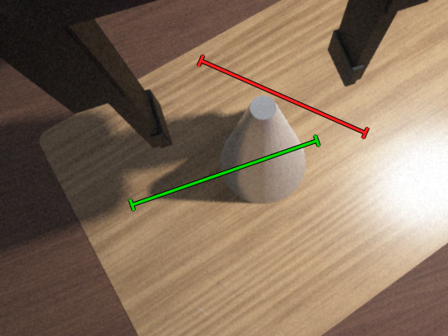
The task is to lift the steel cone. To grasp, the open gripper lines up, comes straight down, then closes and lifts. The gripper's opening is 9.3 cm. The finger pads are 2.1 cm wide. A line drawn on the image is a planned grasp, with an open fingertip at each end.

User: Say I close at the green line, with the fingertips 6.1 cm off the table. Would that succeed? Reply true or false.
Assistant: false
